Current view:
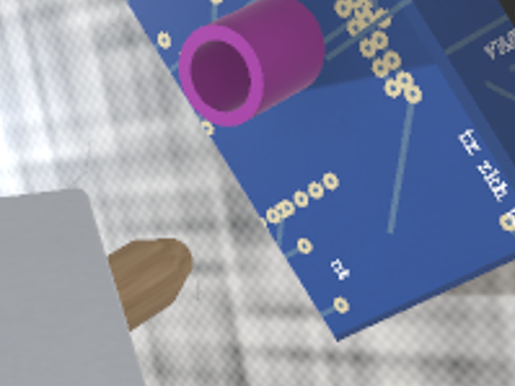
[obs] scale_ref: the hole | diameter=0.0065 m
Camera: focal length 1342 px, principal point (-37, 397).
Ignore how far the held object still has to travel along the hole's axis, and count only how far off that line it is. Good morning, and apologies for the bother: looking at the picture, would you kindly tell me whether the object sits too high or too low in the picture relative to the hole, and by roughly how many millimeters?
Too low, by 11.7 mm
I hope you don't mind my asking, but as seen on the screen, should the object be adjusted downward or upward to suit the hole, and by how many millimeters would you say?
Upward, 11.7 mm
